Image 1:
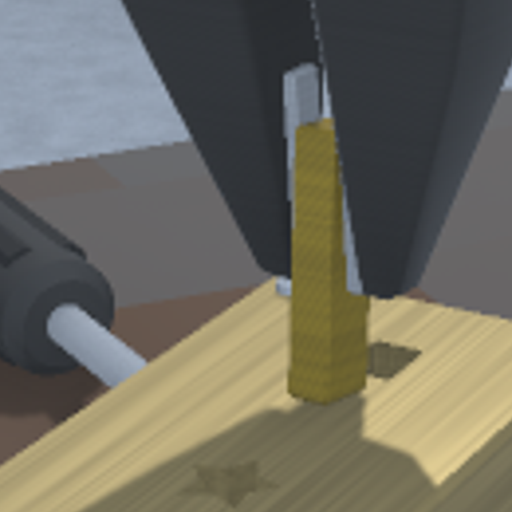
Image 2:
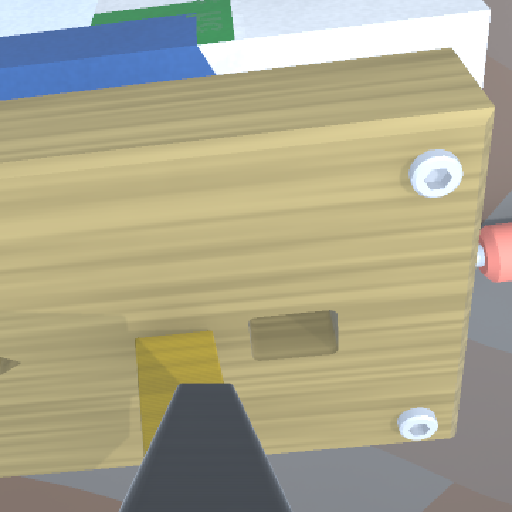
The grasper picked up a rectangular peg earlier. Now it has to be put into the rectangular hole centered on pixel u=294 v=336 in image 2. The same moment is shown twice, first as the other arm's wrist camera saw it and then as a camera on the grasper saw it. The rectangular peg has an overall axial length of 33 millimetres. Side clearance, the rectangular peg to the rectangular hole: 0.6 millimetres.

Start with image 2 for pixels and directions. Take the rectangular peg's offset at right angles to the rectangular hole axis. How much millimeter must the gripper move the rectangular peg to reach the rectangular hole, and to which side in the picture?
13 mm to the right

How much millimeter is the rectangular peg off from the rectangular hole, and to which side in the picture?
13 mm to the left

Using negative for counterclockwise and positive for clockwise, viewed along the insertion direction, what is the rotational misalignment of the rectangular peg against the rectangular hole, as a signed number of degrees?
+7°

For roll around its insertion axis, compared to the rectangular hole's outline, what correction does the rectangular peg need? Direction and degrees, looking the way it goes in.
Counterclockwise 7°

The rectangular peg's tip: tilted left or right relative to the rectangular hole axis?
Left

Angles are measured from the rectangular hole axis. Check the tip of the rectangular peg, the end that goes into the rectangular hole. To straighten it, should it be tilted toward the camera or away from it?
Toward the camera

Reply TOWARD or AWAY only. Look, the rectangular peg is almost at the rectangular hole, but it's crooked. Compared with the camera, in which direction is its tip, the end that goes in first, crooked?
AWAY
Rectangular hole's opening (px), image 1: (382, 360)
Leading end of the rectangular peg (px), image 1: (327, 394)
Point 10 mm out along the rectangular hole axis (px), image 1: (382, 286)
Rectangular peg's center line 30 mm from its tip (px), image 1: (334, 150)
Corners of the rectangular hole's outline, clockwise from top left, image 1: (338, 369), (375, 340), (425, 351), (389, 380)
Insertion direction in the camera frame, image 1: [-0.01, 0.94, 0.35]
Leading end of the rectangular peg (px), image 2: (174, 350)
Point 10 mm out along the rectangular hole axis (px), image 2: (305, 412)
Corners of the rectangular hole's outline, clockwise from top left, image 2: (247, 318), (337, 309), (338, 353), (252, 361)
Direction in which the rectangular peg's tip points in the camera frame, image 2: [-0.14, -0.51, 0.85]
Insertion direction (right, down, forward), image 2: [-0.01, -0.56, 0.83]
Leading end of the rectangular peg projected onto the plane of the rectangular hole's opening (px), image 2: (174, 345)
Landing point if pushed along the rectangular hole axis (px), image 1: (327, 400)
